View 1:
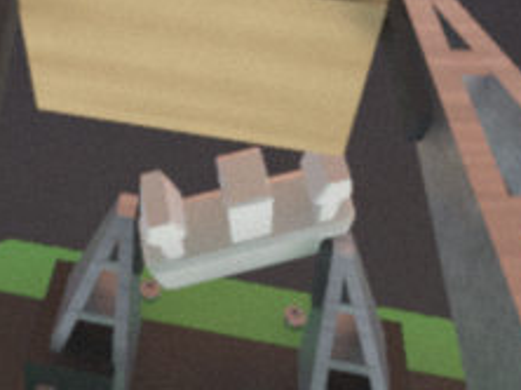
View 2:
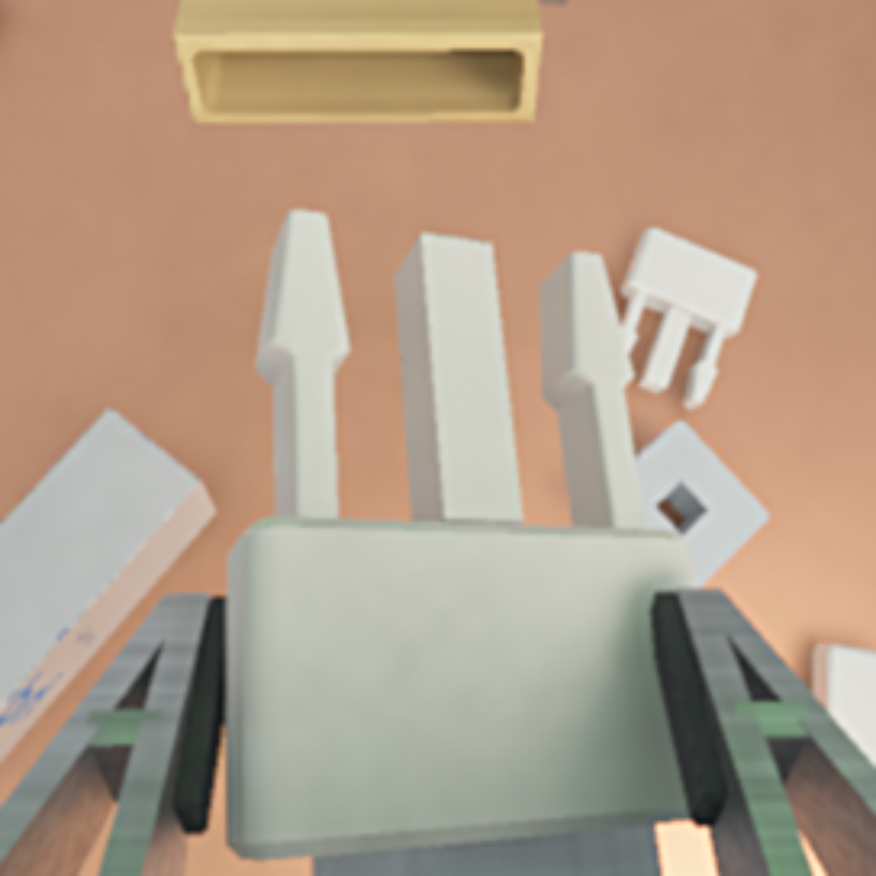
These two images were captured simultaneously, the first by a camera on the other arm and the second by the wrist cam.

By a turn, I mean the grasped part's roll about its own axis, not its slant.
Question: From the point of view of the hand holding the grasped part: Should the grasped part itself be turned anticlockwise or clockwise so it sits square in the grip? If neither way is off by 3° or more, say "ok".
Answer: anticlockwise
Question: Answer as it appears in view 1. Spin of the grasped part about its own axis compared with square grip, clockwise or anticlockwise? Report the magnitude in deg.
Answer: anticlockwise, 20.4°
